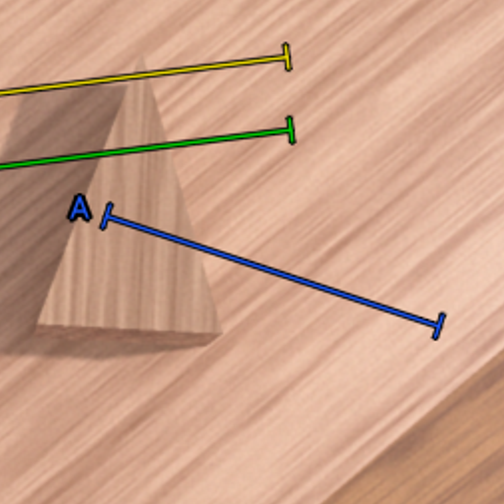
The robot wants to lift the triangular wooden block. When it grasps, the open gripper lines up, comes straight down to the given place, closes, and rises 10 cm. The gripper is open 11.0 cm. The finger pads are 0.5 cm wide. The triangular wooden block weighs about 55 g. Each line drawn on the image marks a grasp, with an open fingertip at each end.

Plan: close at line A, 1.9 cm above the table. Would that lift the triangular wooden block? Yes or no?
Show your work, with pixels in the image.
Open fingertips: (106, 216) and (438, 326)
Way in: a finger hits the triangular wooden block at (104, 209).
Answer: No
